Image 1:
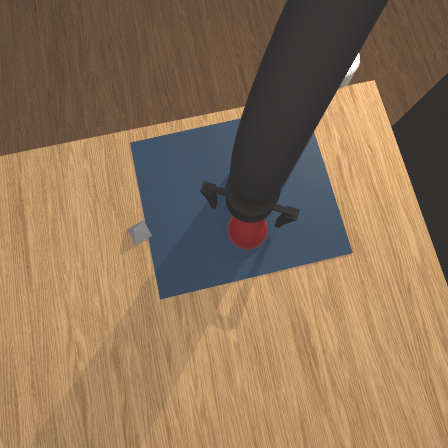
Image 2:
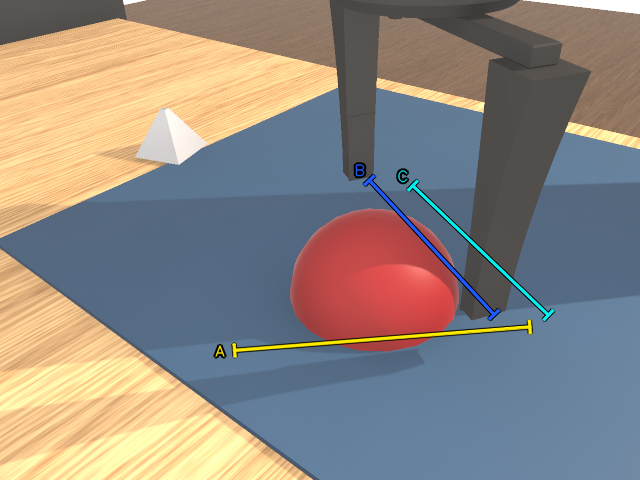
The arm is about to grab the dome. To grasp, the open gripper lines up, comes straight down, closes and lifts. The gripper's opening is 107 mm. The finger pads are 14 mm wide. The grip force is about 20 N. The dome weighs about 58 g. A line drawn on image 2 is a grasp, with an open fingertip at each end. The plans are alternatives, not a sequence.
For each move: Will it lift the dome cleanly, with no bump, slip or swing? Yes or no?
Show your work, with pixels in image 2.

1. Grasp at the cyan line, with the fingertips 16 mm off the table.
Open fingertips: (412, 185) and (548, 315)
Way in: clear.
Between the pads: nothing. They close 6 mm to the side of it.
Answer: No

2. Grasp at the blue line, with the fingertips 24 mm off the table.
Open fingertips: (369, 180) and (494, 314)
Way in: clear.
The fingers overlap it by 9 mm from their tips.
They meet a corner or a slope.
That's too steep for friction to hold.
Answer: No
